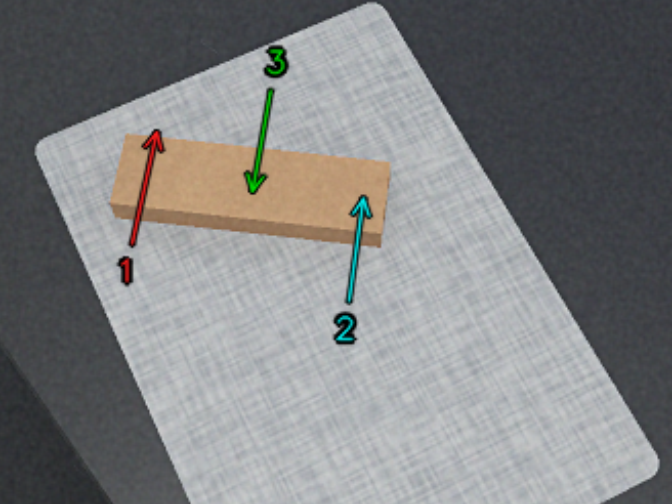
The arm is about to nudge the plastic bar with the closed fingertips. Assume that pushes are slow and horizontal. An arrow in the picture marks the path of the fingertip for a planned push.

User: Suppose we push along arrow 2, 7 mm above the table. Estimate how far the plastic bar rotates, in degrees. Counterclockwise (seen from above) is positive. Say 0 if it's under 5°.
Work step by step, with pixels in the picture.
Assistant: The push goes from (349, 301) to (363, 198).
In the picture, it goes mostly up.
The center of mass is at (252, 190).
The push's line passes right of the center of mass.
Pushing up, right of the center of mass, turns it counterclockwise.
Answer: 23
